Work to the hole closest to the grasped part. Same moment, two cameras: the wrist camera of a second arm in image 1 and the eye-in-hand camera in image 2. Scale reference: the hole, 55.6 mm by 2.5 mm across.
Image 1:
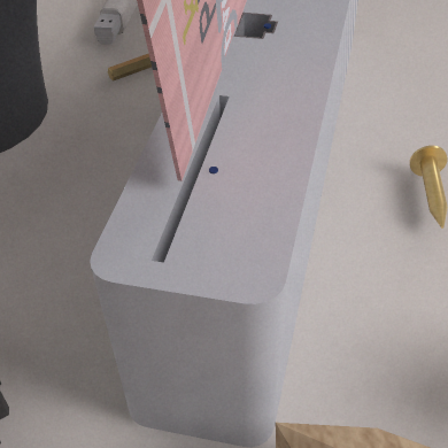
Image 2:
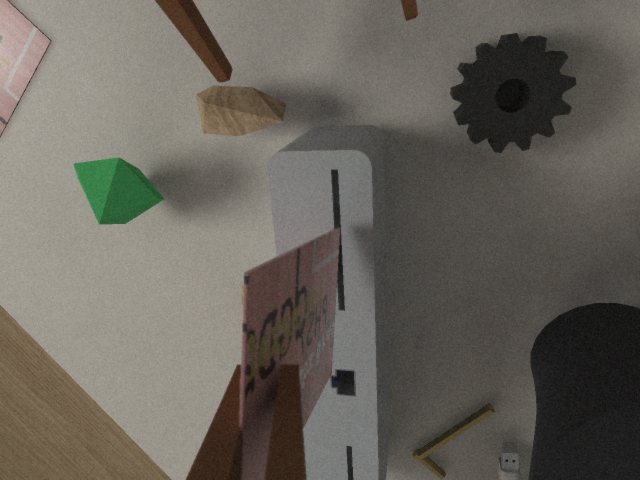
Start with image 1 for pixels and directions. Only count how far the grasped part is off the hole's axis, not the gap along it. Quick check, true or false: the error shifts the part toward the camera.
False

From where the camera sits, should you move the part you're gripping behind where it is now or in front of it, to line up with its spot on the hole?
In front

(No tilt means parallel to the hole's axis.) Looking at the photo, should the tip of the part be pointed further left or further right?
It should be pointed further left.

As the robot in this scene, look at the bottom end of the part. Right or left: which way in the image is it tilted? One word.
right

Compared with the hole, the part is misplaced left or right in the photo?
Right

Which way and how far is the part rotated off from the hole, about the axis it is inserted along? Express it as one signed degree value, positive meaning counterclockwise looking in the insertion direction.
-3°

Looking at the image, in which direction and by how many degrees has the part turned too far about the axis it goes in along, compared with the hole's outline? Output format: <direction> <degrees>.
clockwise 3

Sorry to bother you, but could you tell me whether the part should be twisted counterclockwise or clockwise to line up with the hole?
Counterclockwise

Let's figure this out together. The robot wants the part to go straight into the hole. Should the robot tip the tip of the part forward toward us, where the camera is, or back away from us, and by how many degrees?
Forward toward us, 15 degrees.
